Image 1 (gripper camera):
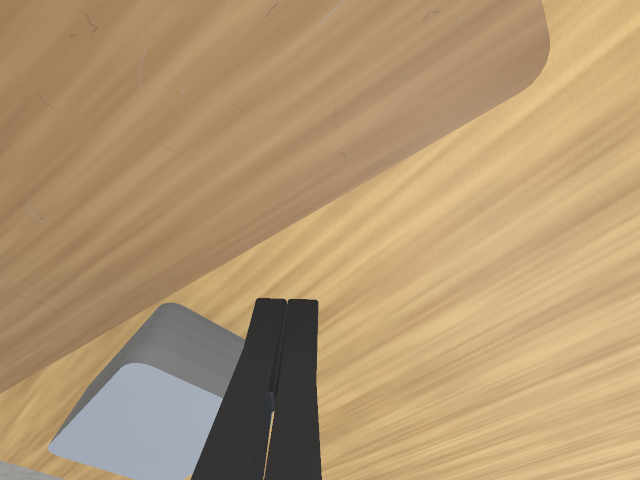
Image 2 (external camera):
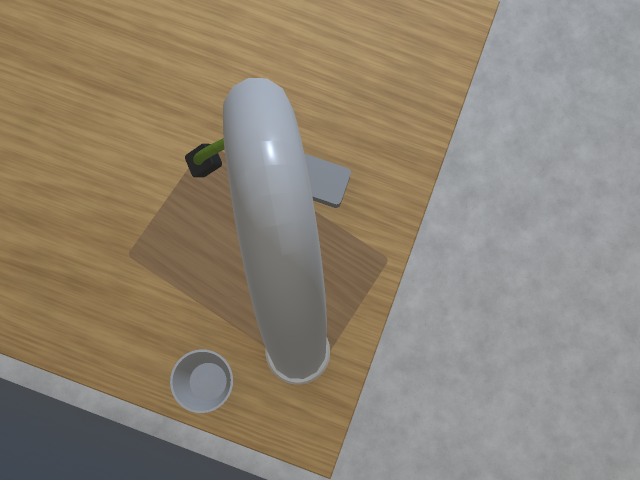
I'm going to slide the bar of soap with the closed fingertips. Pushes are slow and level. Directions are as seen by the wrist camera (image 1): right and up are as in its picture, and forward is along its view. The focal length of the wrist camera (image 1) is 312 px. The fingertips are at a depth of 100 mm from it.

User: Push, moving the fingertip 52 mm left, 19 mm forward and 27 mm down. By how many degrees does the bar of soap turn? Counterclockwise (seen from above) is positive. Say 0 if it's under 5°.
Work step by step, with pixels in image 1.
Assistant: The push goes from (287, 308) to (155, 367).
In image 1, it goes mostly left.
The center of mass is at (167, 405).
The push's line passes above the center of mass.
Pushing left, above the center of mass, turns it counterclockwise.
Answer: 21

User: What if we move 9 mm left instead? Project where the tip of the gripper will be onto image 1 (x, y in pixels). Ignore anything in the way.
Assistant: (259, 308)

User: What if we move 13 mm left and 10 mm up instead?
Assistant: (246, 277)

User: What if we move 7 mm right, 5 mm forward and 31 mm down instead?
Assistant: (311, 396)
